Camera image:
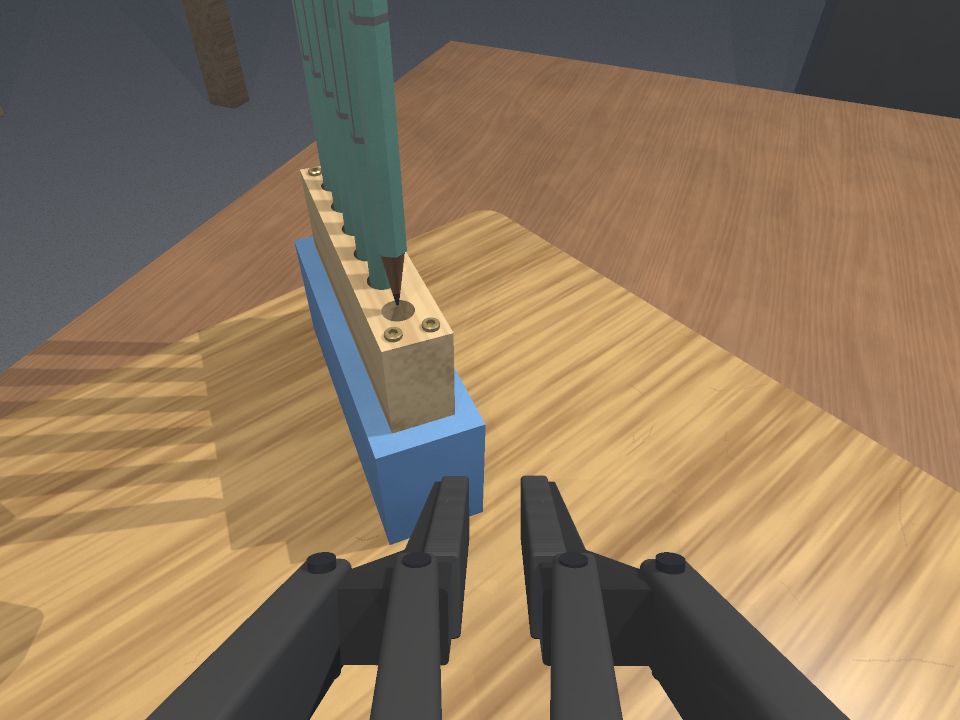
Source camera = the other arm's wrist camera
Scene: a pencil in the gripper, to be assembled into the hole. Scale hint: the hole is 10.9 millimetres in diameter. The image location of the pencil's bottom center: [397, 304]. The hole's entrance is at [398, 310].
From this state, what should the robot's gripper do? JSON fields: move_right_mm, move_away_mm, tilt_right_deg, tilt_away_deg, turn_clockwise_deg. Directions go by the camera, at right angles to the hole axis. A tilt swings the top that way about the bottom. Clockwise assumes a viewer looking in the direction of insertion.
{"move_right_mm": 0.0, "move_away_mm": -0.1, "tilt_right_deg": 0, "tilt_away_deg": 0, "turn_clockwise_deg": 0}
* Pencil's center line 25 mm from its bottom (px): [390, 238]
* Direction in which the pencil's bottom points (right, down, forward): [-0.02, 0.72, 0.70]
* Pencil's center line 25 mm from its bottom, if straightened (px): [391, 238]
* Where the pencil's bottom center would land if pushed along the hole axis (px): [398, 310]
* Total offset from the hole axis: 0 mm
